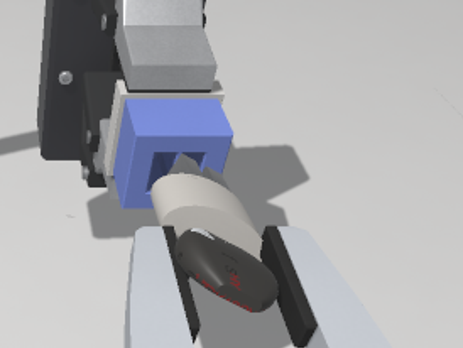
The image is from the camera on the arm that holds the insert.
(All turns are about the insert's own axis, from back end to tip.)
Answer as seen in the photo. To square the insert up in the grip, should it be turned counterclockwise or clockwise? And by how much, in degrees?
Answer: 26° counterclockwise
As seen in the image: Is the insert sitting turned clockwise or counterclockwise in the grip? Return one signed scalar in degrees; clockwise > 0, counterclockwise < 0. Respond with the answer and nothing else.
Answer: 26
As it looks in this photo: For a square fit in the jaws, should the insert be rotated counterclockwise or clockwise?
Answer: Counterclockwise
